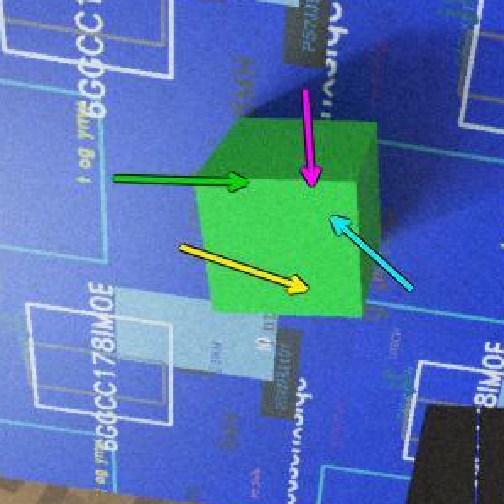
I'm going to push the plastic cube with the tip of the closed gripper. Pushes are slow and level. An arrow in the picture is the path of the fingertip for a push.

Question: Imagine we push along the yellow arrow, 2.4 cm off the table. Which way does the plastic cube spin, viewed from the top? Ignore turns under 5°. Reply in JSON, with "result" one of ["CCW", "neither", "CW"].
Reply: {"result": "CCW"}
